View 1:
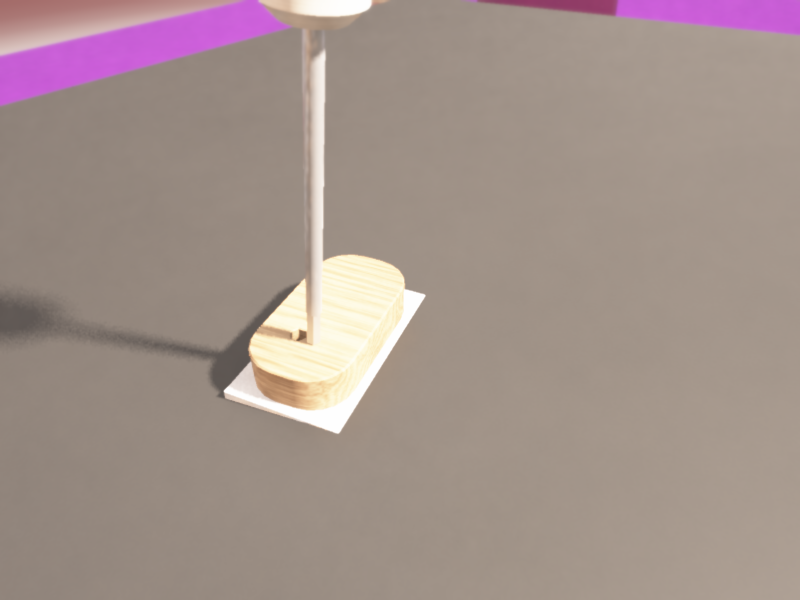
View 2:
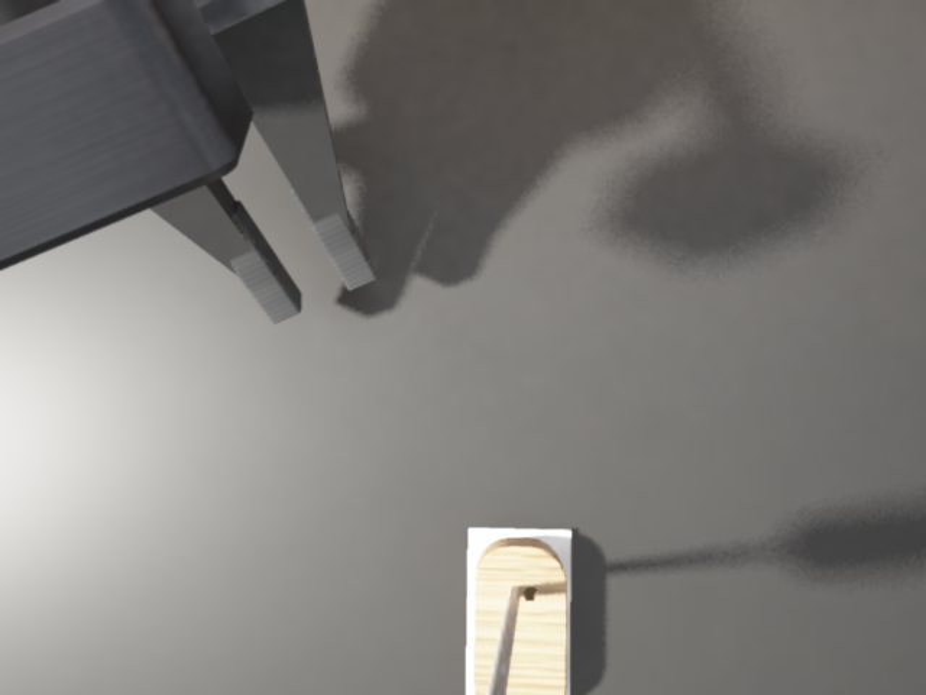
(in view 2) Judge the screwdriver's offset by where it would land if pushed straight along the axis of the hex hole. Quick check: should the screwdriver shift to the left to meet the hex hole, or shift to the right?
It should shift to the right.

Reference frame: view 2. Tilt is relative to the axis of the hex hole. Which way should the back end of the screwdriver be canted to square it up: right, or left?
It should be canted right.

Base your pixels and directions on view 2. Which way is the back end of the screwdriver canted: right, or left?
It's canted left.

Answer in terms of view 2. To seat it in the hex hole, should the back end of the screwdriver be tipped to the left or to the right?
right

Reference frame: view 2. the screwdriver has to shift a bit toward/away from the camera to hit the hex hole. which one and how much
away, 1.3 mm

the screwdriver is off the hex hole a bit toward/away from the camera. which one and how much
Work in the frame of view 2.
toward, 1.3 mm
